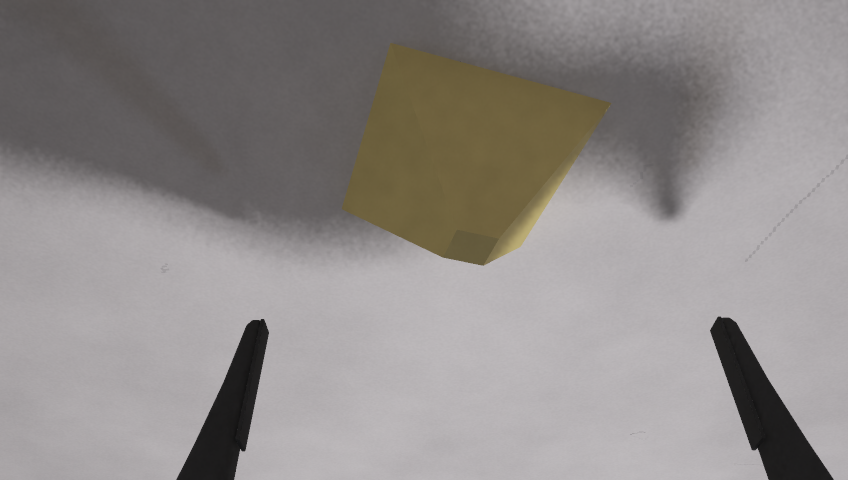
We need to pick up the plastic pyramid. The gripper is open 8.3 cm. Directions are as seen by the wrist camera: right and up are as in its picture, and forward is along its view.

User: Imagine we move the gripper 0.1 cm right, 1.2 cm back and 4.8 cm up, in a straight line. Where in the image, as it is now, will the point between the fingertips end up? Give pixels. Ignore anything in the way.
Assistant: (505, 44)

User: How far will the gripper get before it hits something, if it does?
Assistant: About 4.1 cm
